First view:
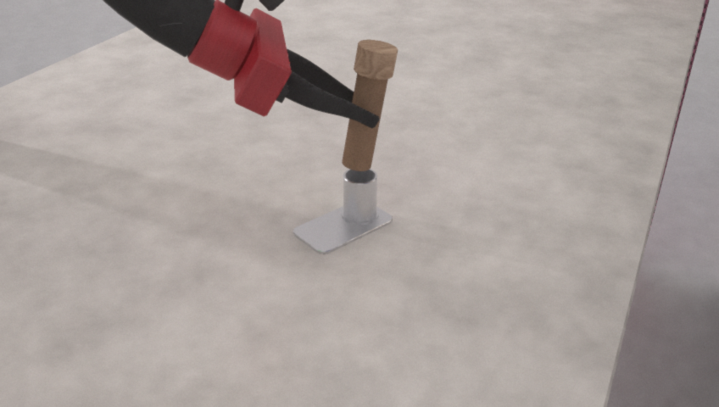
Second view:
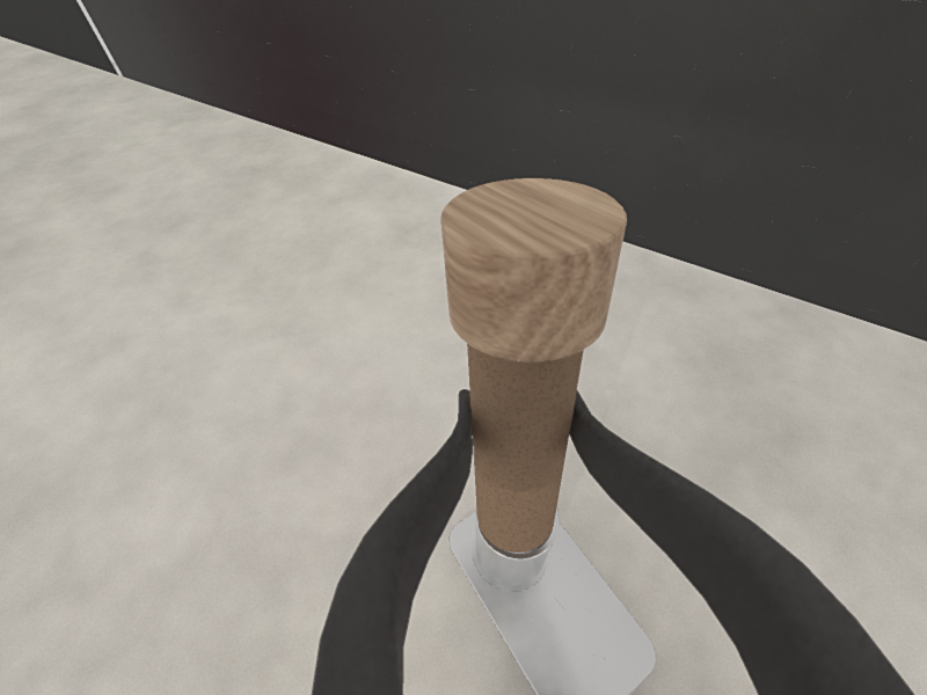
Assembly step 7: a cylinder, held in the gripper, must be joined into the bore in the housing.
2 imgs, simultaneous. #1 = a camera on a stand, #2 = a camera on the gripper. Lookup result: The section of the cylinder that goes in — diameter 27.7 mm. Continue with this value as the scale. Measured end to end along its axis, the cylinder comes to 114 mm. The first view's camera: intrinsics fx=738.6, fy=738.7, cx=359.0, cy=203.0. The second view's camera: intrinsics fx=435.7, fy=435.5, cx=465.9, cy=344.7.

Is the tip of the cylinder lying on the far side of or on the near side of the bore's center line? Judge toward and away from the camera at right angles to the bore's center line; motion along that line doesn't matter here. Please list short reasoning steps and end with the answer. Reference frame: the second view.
The second view: bottom at (515,513), bore at (517,514)
The first view: bottom at (356,164), bore at (360,175)
Let g be the gap along the axis, d the offset away from the second view's camera, and s the offset to the right in the second view
s ≈ -0.7 mm
In the second view it looks 0.1 mm out along the axis: 0.34 g + 0.94 d + 0.01 s = 0.1
In the first view it looks 10.2 mm out along the axis: 0.87 g - 0.07 d - 0.49 s = 10.2
Solving: g = 11.0 mm, d = -3.9 mm
Answer: near side
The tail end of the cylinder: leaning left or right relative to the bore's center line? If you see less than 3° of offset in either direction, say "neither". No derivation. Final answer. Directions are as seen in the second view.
left
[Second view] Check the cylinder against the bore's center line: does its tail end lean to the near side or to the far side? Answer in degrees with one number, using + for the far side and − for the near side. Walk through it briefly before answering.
If it were straight, the cylinder would be seen about 20° from end-on
It's seen about 29° from end-on
Its tail end leans 29 - 20 = 9° to the far side, so its bottom points to the near side
Answer: 9
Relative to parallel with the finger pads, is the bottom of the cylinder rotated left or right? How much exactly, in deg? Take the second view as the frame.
right, 1°
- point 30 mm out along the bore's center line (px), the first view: (360,146)
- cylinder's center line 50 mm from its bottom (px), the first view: (365,114)
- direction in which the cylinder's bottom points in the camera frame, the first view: [-0.16, 0.86, 0.48]
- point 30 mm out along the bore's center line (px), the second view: (523,483)
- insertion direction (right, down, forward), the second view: [0.02, 0.65, 0.76]
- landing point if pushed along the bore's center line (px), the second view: (513,523)
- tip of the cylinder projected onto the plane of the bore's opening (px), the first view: (356,174)
